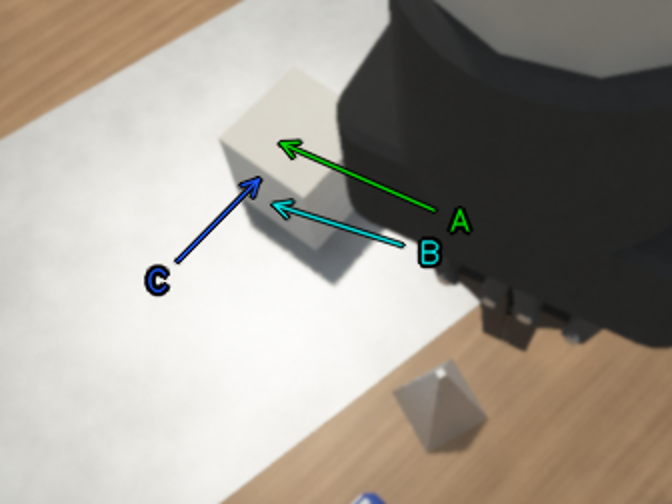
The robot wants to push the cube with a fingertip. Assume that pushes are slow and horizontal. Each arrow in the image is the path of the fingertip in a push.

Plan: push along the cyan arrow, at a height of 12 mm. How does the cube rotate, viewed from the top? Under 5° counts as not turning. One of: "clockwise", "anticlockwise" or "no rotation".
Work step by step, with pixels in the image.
The push goes from (402, 245) to (274, 204).
In the image, it goes mostly left.
The center of mass is at (304, 158). Projected to the push's height, it's at (308, 174).
The push's line passes below the center of mass.
Pushing left, below the center of mass, turns it clockwise.
Answer: clockwise
